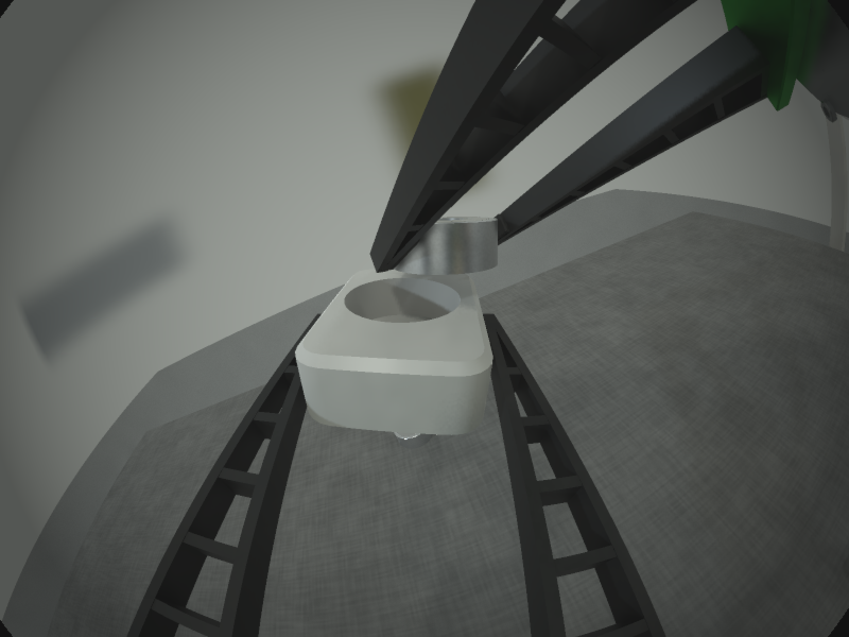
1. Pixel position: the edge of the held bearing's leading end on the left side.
(392, 265)
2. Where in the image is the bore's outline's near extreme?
(397, 322)
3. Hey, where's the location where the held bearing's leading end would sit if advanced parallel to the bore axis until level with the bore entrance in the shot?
(444, 284)
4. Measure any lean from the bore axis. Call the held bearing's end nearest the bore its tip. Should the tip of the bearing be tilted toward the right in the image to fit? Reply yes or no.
no
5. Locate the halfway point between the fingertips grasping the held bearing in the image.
(433, 252)
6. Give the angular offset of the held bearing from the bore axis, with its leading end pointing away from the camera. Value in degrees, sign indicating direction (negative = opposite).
-5
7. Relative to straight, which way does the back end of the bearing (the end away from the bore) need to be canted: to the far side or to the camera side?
Camera side
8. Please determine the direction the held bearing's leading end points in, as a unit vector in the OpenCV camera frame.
[0.05, 0.94, 0.35]
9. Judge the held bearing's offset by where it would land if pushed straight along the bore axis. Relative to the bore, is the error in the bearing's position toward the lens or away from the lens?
Away from the lens
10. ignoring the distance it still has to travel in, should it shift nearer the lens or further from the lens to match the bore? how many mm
nearer the lens, 11.6 mm
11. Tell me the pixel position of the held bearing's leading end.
(444, 263)
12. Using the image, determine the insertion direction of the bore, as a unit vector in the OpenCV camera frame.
[-0.01, 0.90, 0.44]
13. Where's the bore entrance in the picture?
(402, 296)
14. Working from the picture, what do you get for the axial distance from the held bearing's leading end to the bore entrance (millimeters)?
7.9 mm
